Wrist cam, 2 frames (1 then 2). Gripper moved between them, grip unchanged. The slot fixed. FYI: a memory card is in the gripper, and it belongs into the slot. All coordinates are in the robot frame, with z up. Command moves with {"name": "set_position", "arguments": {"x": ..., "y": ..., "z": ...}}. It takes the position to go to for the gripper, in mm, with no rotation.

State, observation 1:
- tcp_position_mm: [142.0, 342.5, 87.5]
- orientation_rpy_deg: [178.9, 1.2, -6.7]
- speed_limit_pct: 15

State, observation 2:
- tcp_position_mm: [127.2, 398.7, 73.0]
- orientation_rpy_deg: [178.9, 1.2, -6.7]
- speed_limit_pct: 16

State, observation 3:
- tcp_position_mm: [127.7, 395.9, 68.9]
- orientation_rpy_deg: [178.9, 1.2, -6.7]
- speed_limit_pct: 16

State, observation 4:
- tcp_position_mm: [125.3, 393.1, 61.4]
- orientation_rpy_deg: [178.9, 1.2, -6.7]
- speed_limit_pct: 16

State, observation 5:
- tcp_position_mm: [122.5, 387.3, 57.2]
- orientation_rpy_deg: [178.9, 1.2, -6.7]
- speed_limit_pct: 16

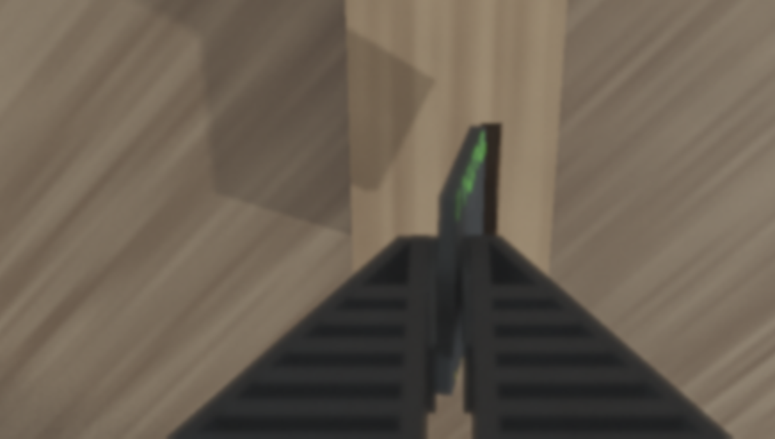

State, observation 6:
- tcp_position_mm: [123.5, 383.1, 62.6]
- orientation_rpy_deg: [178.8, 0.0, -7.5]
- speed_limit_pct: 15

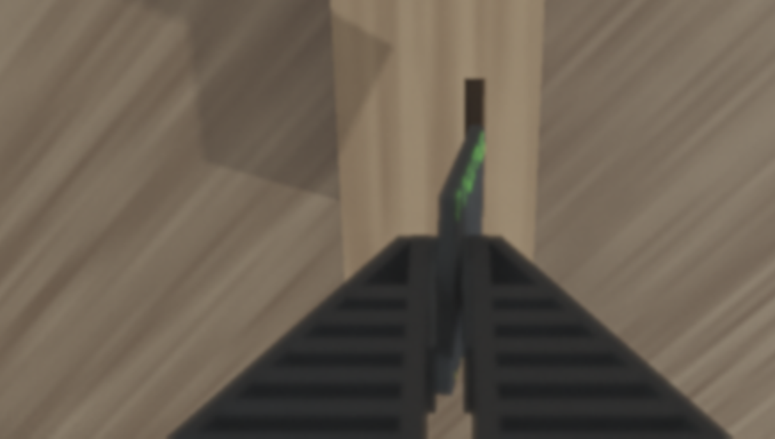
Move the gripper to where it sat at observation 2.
{"name": "set_position", "arguments": {"x": 127.2, "y": 398.7, "z": 73.0}}
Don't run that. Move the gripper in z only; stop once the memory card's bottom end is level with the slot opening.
{"name": "set_position", "arguments": {"x": 123.5, "y": 383.1, "z": 46.9}}
